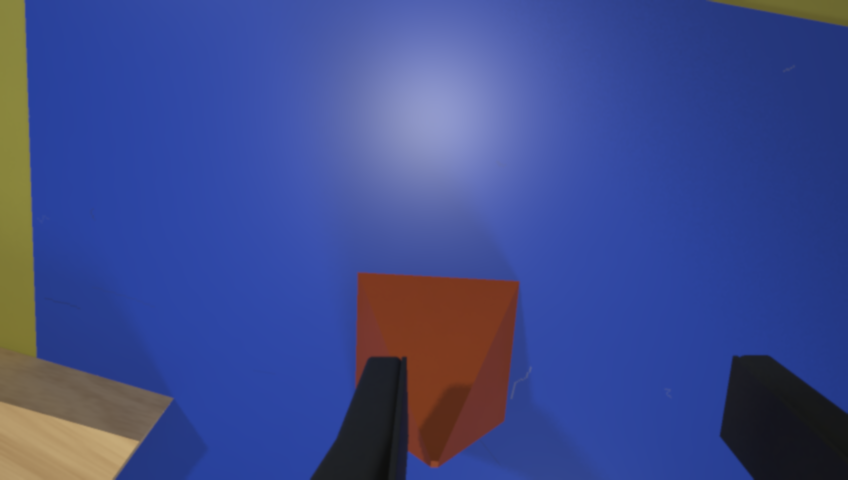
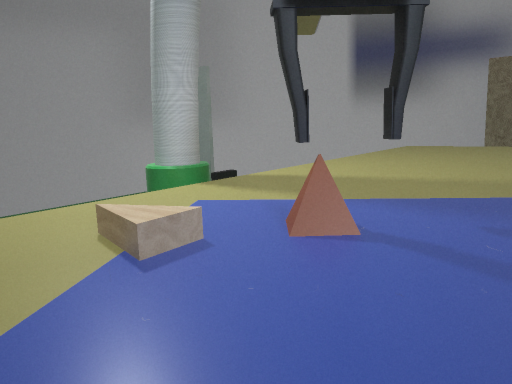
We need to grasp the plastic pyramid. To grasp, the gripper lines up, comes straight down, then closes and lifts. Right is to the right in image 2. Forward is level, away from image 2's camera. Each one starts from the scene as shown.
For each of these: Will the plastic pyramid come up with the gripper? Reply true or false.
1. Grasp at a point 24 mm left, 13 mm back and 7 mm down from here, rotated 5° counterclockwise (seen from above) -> false
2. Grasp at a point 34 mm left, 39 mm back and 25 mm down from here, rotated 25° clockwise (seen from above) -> false
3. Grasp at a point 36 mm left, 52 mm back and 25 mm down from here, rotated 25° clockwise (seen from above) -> false
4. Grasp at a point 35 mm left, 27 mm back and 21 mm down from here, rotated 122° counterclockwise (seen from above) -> false
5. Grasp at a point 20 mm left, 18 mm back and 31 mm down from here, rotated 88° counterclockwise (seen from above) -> true
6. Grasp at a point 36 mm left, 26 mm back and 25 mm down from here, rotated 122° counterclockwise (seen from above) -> false
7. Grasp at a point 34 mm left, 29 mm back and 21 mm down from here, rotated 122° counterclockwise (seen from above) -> false
